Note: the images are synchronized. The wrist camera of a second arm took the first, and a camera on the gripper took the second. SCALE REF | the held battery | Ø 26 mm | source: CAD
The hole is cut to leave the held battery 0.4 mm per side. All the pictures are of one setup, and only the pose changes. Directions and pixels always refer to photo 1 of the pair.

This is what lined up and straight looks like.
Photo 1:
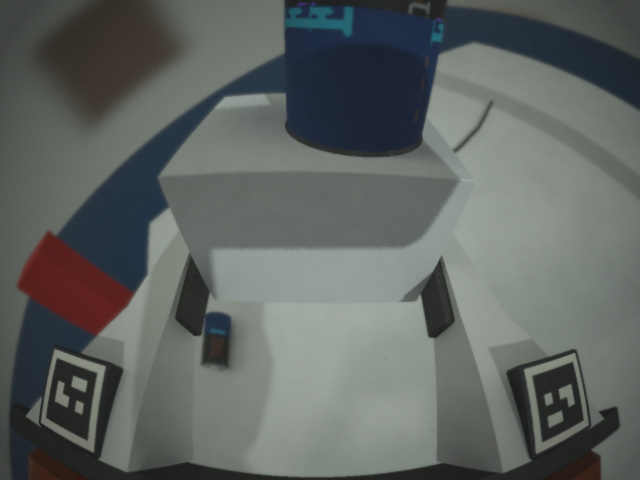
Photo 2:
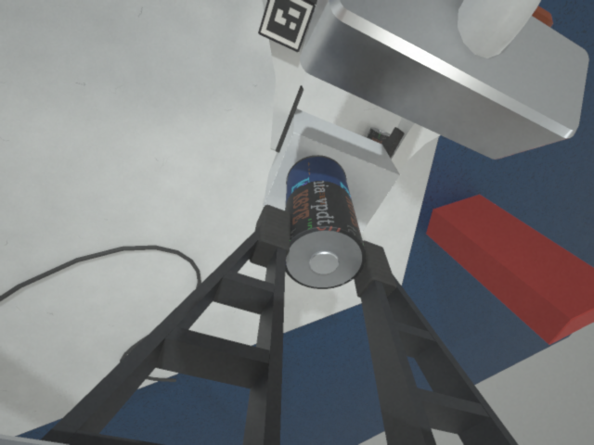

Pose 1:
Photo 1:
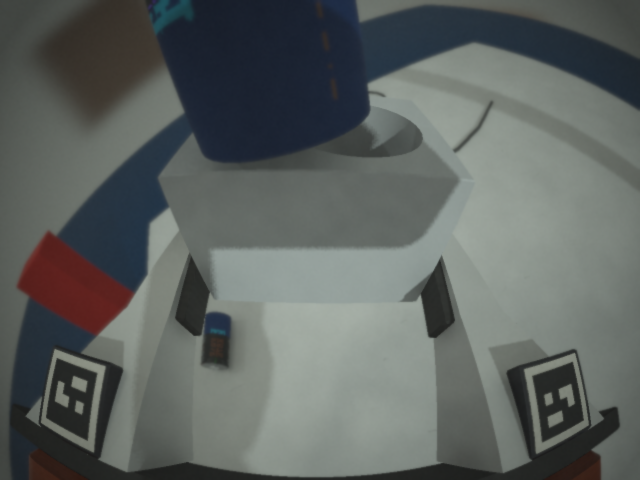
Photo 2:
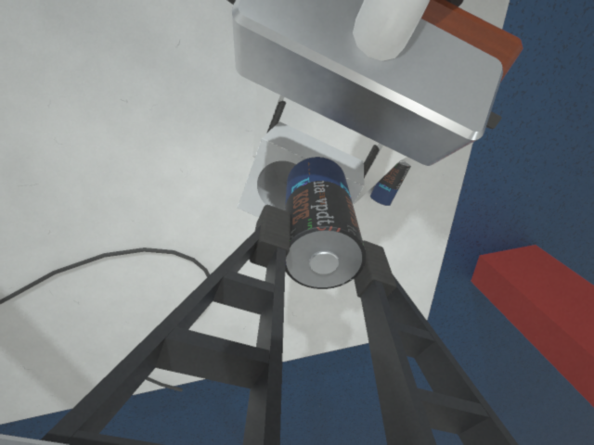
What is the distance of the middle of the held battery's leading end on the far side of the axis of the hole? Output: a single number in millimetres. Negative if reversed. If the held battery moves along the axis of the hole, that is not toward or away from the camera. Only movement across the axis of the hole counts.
-11.1

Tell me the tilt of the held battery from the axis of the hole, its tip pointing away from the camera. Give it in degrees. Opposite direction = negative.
-1.5

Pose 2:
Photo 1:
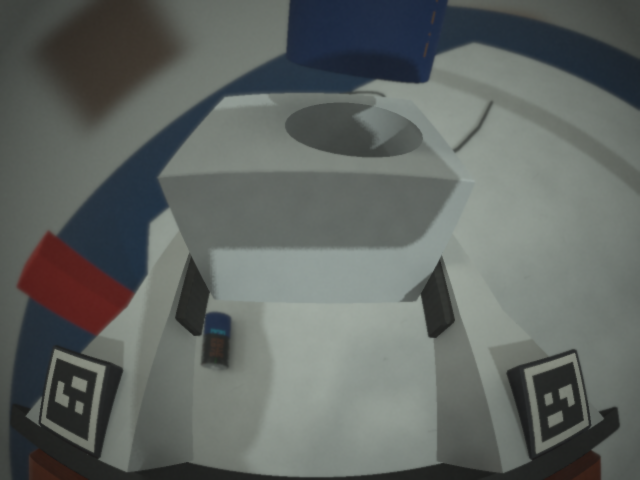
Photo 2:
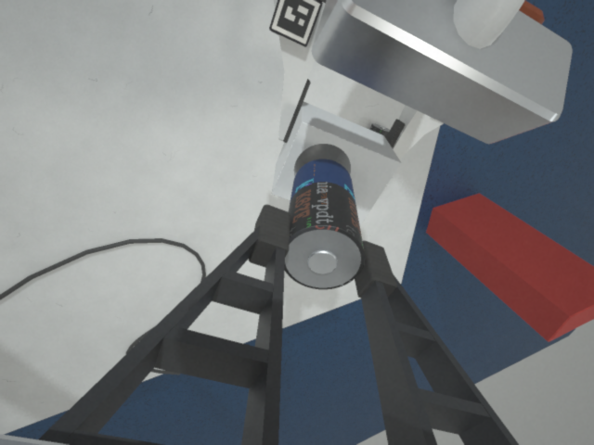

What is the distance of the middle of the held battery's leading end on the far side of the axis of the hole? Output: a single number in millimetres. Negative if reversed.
1.9

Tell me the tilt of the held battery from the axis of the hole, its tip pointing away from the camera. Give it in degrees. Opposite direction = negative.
-0.6

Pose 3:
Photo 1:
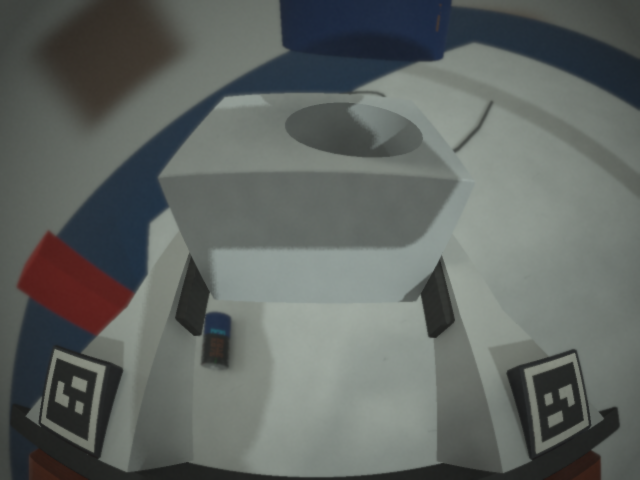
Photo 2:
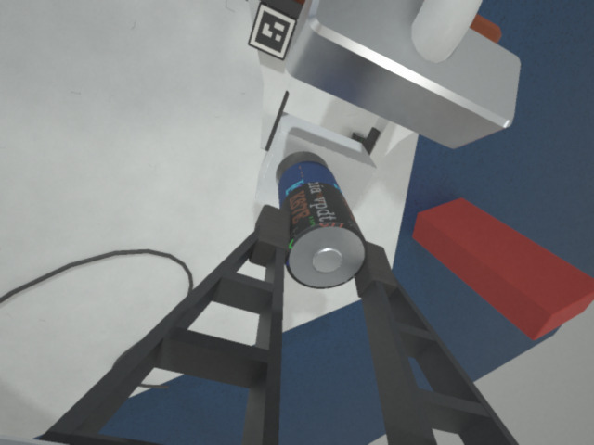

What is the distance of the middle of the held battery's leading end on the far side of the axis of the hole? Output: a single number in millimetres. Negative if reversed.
-2.3

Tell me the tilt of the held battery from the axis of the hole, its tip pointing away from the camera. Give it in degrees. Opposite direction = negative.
3.2
